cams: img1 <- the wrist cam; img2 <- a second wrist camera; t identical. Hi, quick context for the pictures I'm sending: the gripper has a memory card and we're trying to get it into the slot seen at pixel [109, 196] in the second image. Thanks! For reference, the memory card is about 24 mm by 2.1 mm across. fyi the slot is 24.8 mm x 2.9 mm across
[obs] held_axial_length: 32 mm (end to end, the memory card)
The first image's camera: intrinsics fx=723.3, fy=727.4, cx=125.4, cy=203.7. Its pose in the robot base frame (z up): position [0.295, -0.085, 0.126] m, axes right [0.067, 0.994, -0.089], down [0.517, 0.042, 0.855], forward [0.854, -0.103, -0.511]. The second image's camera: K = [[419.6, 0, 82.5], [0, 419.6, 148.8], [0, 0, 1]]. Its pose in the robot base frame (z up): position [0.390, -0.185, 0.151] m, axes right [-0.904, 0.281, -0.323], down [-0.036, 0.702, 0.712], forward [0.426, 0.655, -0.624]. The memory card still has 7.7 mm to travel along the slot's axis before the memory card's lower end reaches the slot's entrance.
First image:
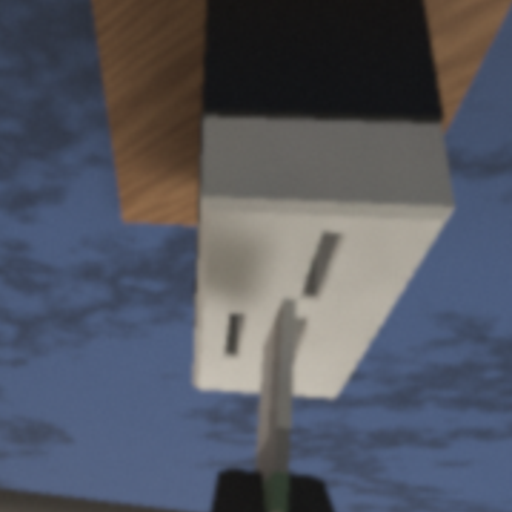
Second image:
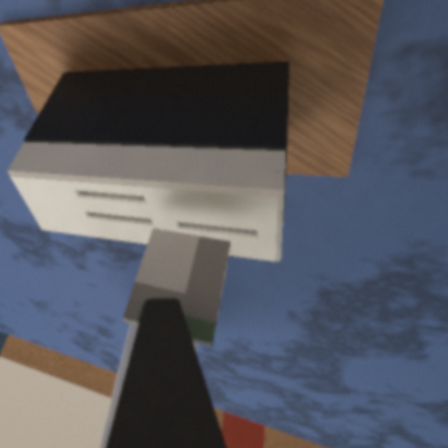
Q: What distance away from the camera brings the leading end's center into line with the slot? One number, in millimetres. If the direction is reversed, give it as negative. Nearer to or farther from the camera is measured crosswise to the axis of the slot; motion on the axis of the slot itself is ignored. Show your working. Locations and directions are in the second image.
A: The second image: leading end at [190, 235], slot at [109, 196]
The first image: leading end at [278, 323], slot at [233, 337]
Let g be the gap along the axis, d the offset away from the second image's camera, and s the offset to the right in the second image
s ≈ 28.5 mm
In the second image it looks 2.7 mm out along the axis: 0.83 g + 0.56 d - 0.07 s = 2.7
In the first image it looks 7.8 mm across the axis (right is positive): 0.93 d + 0.38 s = 7.8
Solving: g = 7.9 mm, d = -3.3 mm
So: +3.3
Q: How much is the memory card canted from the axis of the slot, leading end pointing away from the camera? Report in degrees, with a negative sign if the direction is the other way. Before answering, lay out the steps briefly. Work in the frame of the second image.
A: If it were straight, the memory card would be seen about 58° from end-on
It's seen about 55° from end-on
Its tail end leans 58 - 55 = 3° closer to the camera, so its leading end points farther from the camera
So: +3
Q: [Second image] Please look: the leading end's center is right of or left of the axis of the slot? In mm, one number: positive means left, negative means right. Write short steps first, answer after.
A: Leading end at [190, 235], slot at [109, 196]
Gap along the axis ≈ 7.7 mm
Pushed straight in, it lands at [194, 216]
Its miss has a component of 86.6 px right
Scale that way ≈ 3.04 px/mm
Offset = 86.6 / 3.04 = 28.5 mm
So: -28.5
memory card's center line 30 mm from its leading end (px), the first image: [268, 507]
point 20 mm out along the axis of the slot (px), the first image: [232, 432]
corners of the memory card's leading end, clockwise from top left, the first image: [283, 297], [296, 299], [274, 346], [263, 344]
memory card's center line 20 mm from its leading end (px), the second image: [176, 291]
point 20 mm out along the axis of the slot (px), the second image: [91, 246]
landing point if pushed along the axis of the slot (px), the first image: [277, 283]
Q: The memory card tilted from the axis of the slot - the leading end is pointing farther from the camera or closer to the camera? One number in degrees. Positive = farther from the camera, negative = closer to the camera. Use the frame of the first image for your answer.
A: -2
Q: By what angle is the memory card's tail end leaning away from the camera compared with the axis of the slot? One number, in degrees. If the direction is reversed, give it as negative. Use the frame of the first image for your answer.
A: +2
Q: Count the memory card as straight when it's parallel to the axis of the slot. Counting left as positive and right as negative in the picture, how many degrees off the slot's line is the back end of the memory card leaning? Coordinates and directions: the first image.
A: 4°
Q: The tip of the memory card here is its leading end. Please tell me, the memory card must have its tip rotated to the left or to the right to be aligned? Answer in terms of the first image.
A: To the left.
